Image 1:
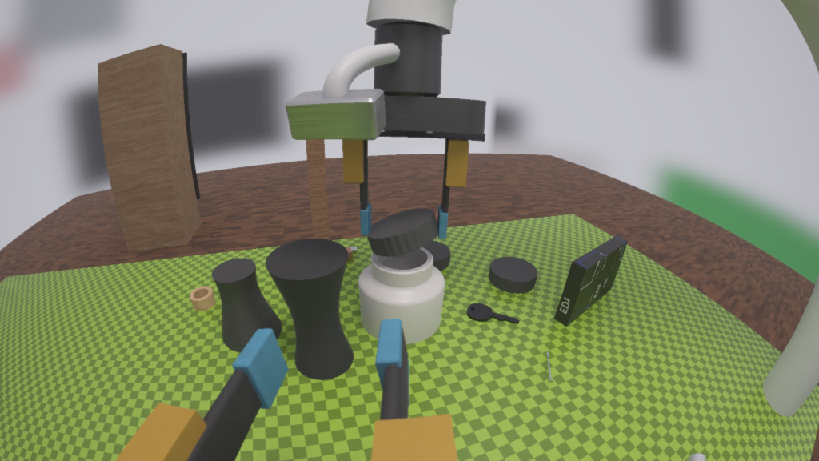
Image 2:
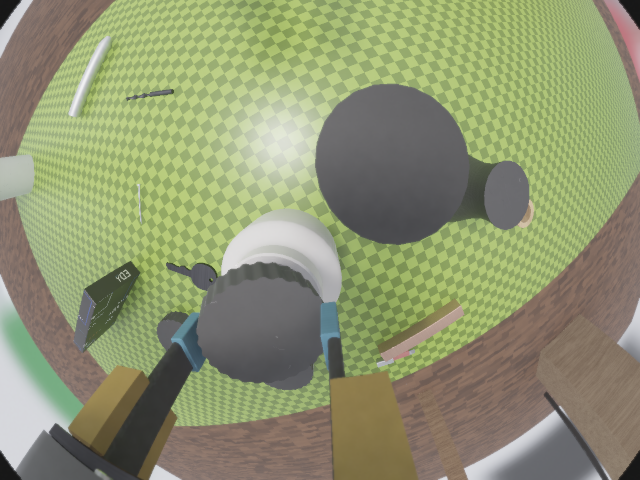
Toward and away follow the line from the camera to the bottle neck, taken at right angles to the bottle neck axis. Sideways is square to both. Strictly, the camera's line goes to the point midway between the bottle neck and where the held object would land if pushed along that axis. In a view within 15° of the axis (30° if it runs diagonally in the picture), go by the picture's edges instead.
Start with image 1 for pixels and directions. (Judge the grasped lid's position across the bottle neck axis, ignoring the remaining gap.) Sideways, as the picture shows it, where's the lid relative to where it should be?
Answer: Too far right

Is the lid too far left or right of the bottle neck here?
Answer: right

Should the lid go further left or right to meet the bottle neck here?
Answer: left

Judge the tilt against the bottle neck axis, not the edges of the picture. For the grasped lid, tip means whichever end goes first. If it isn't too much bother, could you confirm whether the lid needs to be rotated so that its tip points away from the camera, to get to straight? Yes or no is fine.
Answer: Yes

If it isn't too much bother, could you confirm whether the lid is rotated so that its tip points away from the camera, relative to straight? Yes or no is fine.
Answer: No

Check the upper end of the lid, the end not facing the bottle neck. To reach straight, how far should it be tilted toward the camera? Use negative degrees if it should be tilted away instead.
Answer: 4°

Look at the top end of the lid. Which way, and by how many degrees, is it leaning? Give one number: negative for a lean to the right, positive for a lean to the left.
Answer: +18°

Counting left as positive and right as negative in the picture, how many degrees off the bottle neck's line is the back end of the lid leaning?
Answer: 18°
